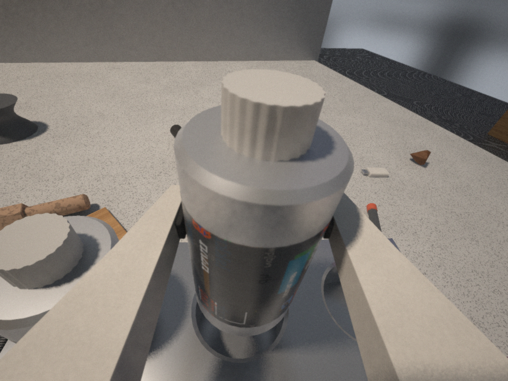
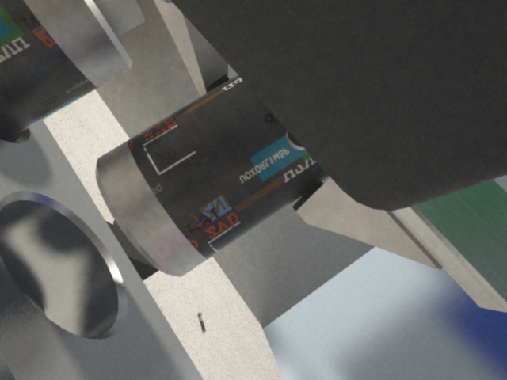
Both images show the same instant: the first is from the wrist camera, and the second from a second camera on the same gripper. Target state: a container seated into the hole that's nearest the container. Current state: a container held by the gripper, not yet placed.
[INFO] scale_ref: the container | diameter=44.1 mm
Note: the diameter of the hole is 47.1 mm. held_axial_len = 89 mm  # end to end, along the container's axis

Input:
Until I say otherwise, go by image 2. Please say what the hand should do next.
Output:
It's lined up and straight, so guide it straight in.
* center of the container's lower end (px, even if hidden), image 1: (244,284)
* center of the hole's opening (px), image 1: (240,304)
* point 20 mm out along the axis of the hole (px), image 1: (243,287)
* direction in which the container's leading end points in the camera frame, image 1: [-0.10, 0.74, 0.67]
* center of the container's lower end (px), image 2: (139,219)
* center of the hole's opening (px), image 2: (73,260)
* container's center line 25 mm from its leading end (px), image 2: (207,176)
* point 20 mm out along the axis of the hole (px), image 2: (130,223)
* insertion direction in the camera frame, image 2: [-0.83, 0.55, -0.11]
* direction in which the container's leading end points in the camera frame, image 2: [-0.83, 0.54, -0.12]
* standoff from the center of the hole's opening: 0.023 m
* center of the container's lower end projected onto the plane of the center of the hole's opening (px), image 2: (74,261)
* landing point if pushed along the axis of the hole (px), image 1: (241,304)
